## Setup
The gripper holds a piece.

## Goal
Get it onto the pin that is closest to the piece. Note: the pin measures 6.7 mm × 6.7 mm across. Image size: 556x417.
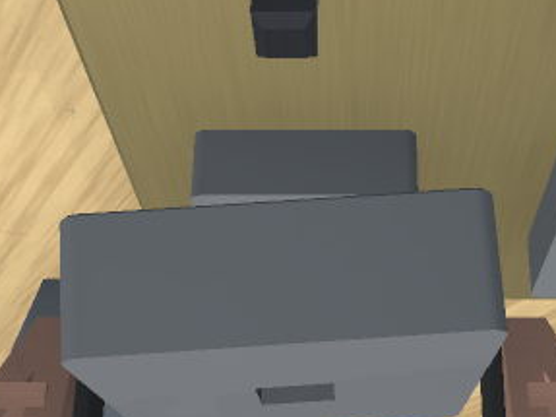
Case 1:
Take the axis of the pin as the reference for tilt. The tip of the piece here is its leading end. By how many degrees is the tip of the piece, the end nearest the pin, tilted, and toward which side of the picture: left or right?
4.7° to the left
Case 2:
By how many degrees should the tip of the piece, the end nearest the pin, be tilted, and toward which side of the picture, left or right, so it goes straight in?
4.7° to the right
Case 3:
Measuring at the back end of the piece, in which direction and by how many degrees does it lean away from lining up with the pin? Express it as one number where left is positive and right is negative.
-4.7°
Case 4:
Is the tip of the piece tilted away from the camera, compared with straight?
No
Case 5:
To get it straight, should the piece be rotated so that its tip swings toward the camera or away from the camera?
Away from the camera
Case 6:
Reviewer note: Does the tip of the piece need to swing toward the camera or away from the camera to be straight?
The tip needs to swing 6.9° away from the camera.
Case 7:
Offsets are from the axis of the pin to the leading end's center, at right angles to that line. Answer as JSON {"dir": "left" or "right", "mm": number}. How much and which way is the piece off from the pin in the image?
{"dir": "right", "mm": 1}
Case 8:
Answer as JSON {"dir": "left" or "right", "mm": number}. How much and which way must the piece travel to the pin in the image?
{"dir": "left", "mm": 1}
